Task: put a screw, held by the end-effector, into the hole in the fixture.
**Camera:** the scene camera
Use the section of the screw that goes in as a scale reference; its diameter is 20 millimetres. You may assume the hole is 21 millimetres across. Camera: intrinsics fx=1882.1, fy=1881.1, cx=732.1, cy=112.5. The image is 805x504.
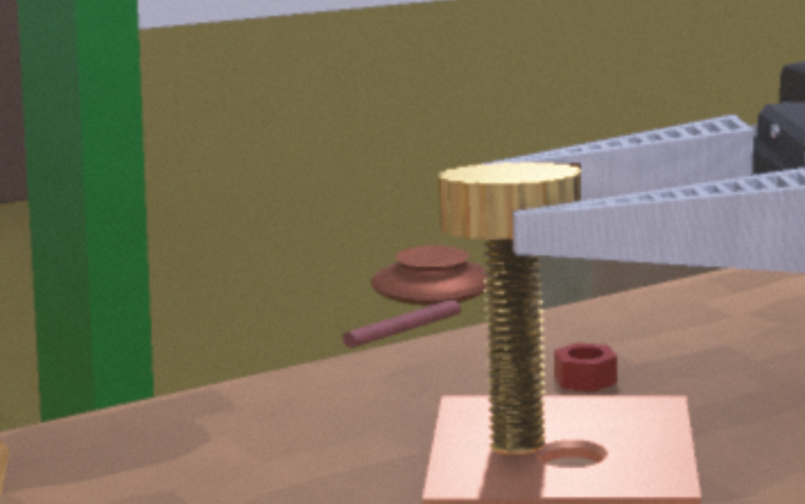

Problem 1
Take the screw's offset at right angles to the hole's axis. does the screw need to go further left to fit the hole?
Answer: no
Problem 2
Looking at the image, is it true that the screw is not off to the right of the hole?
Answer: Yes
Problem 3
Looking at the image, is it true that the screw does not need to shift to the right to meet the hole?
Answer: No
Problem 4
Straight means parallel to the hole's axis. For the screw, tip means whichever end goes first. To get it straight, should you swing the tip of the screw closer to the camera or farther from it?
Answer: farther
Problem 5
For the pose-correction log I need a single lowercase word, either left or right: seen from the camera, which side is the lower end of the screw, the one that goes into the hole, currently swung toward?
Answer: right
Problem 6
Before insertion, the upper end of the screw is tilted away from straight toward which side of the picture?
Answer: Left
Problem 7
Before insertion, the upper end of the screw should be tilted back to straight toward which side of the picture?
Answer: Right
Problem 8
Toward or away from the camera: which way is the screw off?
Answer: Away from the camera
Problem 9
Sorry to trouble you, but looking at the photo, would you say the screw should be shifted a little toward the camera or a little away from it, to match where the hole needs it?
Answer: toward
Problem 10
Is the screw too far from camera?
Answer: Yes
